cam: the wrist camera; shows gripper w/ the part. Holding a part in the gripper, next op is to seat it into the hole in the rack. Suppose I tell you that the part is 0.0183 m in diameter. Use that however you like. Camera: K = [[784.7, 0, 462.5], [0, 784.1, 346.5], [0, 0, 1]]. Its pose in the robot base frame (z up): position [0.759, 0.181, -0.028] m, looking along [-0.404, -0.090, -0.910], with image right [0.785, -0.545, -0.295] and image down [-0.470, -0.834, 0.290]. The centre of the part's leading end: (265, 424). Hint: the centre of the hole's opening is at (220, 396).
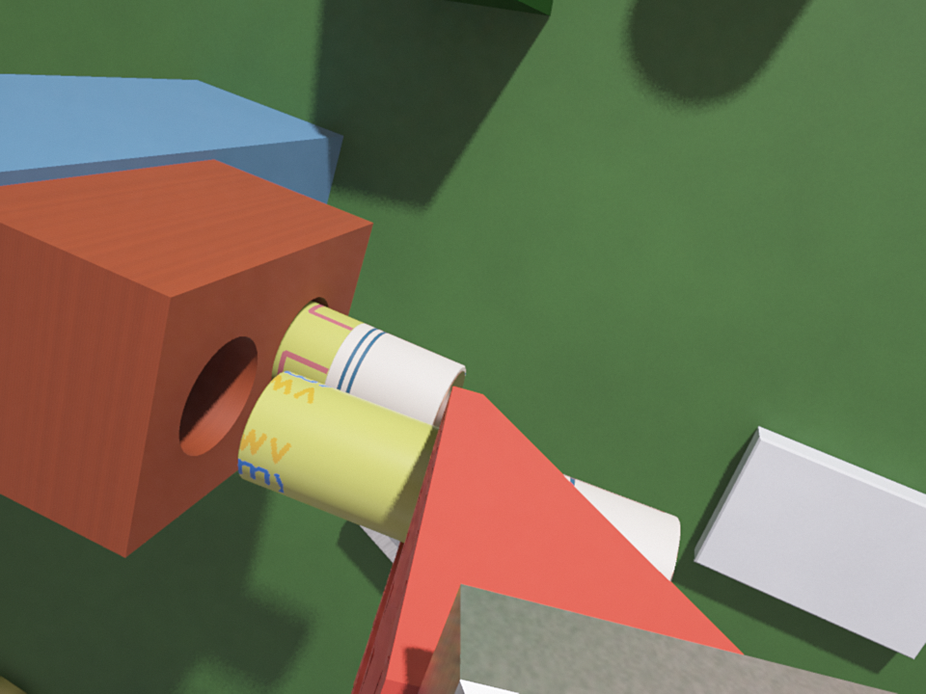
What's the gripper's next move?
Swing the part's back end 3.4° down in the image and 2.2° towards the camera, pivoting on its leading end. Shift the part 1 mm up in the image and 2 mm away from the camera. Then guide it straight in.
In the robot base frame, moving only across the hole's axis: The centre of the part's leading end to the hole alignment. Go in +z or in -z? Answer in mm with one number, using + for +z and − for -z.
-2
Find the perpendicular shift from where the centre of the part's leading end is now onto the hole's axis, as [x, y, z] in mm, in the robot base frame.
[0.0, 0.0, -1.9]
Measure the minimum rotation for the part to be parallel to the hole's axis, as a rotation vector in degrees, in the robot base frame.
[-3, -2, -2]
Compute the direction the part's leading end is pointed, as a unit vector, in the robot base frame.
[-0.62, 0.78, 0.07]
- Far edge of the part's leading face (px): (281, 431)
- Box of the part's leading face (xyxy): [235, 370, 292, 478]
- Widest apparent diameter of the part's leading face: 116 px
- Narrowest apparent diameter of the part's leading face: 36 px
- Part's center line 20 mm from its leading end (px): (381, 468)
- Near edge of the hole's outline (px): (194, 383)
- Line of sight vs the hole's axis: 65.9°
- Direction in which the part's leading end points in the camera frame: [-0.93, -0.34, 0.12]
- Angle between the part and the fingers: 75.8°
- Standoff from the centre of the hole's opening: 10 mm
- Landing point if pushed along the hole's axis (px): (214, 400)
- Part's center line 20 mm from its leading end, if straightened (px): (377, 475)
